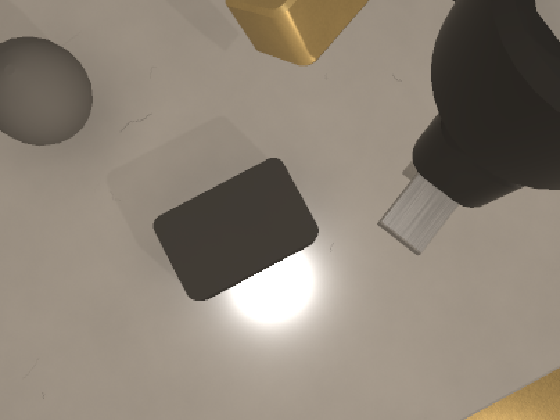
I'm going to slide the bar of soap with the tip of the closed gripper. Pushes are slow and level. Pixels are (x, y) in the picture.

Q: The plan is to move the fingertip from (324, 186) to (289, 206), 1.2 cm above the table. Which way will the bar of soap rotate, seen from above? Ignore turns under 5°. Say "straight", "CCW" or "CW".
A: straight
